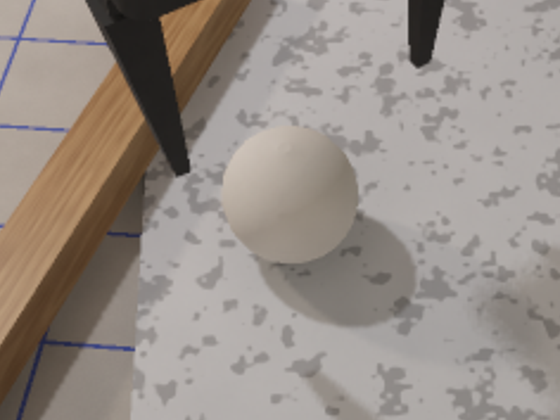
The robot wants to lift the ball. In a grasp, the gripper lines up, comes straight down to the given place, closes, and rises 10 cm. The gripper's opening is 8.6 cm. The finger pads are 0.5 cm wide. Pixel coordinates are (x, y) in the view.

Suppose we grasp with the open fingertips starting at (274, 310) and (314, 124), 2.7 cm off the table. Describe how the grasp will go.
It's held firmly, and lifts cleanly.
